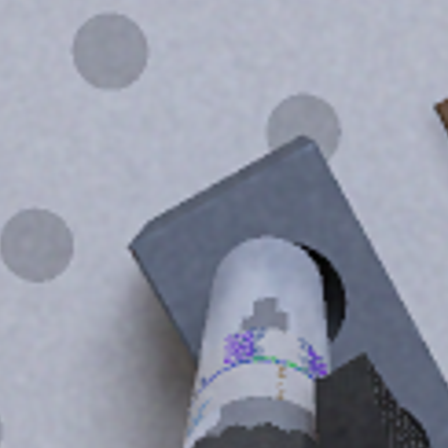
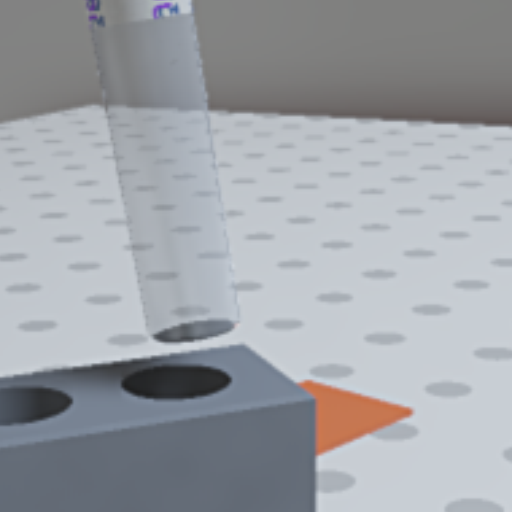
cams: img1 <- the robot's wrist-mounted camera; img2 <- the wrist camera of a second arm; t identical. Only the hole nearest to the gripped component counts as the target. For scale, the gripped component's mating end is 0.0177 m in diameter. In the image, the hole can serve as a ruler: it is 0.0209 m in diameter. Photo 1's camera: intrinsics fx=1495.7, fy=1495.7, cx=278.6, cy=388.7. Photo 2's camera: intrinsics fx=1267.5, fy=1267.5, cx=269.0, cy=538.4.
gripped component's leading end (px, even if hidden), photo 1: (267, 289)
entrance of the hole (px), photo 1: (284, 303)
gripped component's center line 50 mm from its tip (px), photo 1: (264, 384)
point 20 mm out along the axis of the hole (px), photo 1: (287, 320)
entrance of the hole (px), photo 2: (176, 381)
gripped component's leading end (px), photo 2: (195, 331)
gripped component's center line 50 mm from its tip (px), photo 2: (146, 47)
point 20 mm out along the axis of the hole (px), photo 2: (170, 276)
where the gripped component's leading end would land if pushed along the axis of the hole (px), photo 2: (197, 377)
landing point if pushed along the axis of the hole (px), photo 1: (266, 283)
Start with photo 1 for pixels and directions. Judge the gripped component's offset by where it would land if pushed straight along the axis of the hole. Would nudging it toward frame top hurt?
Yes
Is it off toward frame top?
Yes
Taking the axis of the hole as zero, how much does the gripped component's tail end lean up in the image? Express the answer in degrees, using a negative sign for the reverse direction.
-7
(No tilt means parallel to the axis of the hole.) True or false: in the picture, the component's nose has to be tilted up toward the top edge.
False
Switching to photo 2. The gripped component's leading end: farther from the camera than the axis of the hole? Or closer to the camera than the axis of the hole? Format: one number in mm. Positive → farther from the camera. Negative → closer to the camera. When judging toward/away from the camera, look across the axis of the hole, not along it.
2.2
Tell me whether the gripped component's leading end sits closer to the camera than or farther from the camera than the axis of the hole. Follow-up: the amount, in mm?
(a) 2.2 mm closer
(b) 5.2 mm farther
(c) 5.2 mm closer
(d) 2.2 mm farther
d
